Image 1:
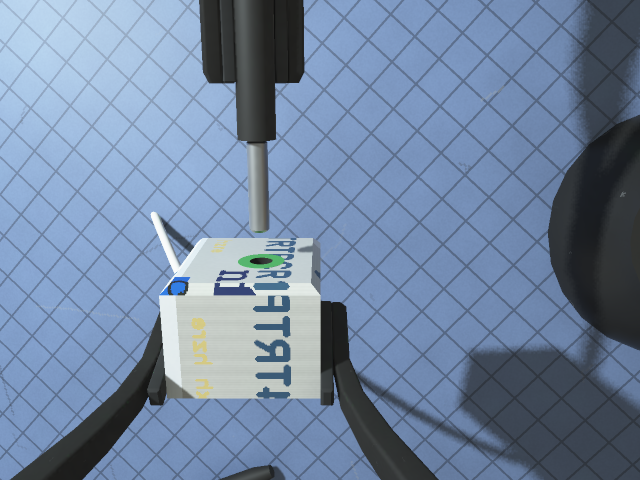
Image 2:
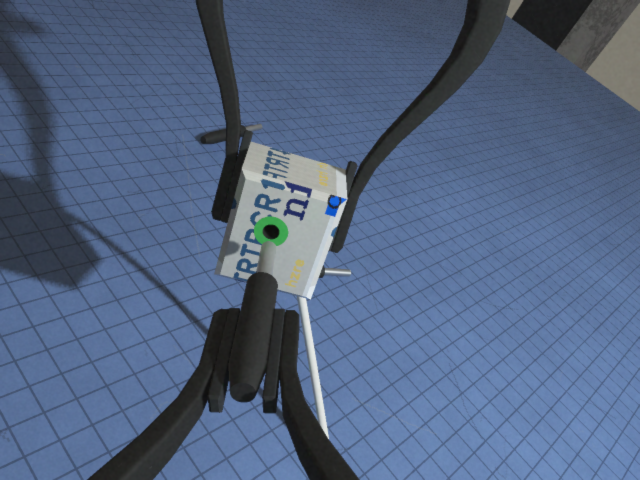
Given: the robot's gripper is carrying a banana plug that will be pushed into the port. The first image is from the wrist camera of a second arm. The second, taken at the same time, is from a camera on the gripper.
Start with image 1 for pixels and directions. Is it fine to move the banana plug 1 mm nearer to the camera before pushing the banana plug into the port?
Yes. It's already straight, so go ahead.
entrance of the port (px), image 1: (261, 261)
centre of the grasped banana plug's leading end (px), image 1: (259, 231)
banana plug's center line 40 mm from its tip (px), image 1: (253, 15)
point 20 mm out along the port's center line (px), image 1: (258, 160)
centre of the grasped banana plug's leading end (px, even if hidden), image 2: (269, 246)
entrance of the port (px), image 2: (271, 231)
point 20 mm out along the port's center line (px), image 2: (263, 271)
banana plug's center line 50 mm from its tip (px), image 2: (244, 381)
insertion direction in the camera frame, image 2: [0.01, -0.49, 0.87]
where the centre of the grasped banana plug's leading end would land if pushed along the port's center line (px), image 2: (270, 235)
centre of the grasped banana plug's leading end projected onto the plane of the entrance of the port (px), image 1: (260, 259)
